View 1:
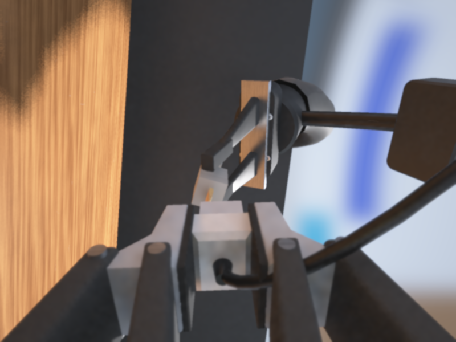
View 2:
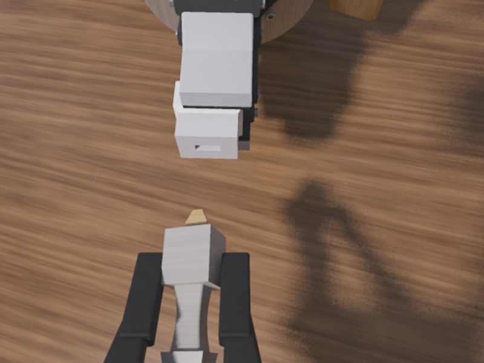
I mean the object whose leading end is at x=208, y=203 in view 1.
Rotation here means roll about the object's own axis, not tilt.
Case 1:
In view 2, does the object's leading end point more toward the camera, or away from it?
Away

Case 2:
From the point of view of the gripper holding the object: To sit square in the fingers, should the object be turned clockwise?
Yes

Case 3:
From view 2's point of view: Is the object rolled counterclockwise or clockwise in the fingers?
Counterclockwise

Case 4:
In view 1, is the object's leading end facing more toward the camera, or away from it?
Toward
